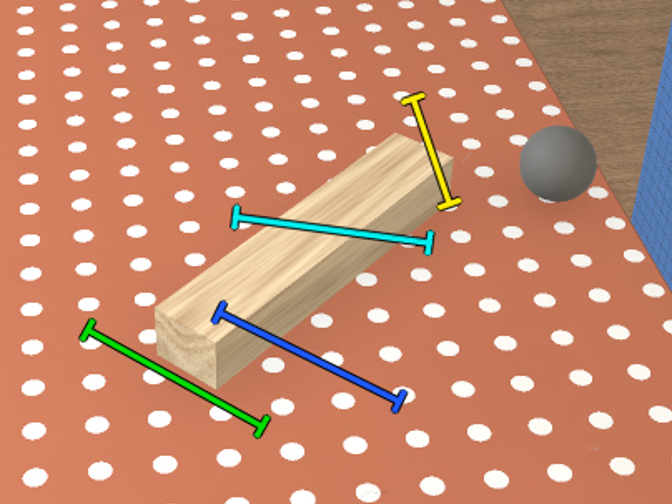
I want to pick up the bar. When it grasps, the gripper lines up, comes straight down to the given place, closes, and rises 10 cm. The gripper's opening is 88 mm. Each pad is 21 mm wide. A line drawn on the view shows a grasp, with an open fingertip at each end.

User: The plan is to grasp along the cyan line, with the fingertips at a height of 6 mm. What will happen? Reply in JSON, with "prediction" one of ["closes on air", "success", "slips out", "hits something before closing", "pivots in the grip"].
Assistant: {"prediction": "success"}
